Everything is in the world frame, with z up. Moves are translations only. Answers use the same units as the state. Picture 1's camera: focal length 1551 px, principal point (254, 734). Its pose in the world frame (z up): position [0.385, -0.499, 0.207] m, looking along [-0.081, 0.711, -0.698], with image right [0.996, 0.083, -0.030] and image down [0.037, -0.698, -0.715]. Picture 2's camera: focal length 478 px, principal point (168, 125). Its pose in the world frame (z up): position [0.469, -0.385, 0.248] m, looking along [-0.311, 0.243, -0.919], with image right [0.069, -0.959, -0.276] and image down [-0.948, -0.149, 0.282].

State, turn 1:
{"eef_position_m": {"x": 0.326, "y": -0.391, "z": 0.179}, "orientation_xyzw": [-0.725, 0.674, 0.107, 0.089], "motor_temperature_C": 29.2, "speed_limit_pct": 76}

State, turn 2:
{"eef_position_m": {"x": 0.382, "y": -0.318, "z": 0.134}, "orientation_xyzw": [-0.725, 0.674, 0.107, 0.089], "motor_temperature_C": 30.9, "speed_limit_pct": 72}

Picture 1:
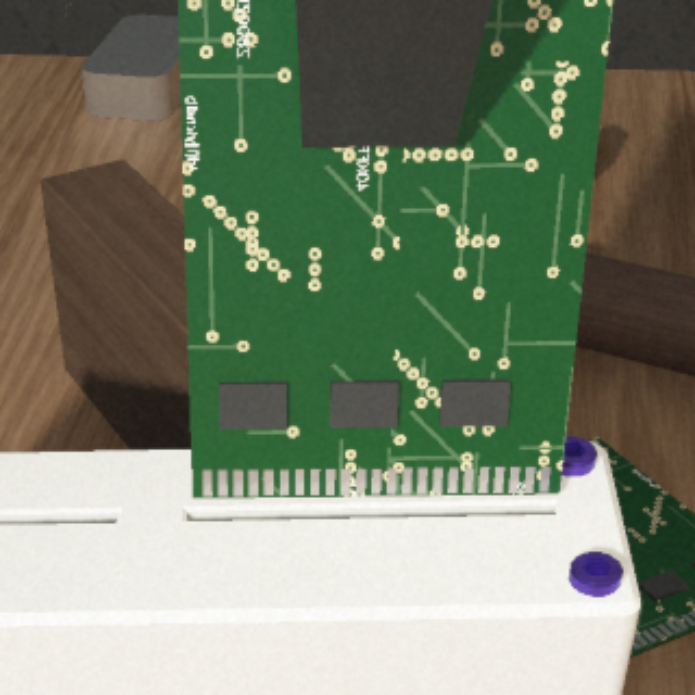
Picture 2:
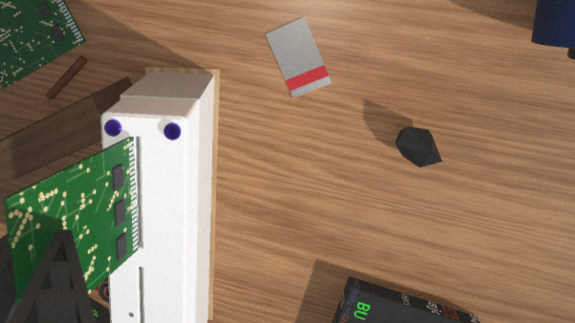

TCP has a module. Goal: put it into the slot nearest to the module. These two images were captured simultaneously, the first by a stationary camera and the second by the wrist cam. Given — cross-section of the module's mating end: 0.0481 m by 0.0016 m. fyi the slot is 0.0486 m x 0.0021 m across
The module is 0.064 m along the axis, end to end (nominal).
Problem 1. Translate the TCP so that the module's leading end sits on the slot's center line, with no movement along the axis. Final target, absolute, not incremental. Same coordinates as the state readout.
{"x": 0.381, "y": -0.319, "z": 0.134}
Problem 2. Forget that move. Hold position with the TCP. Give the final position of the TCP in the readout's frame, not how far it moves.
{"x": 0.382, "y": -0.318, "z": 0.134}
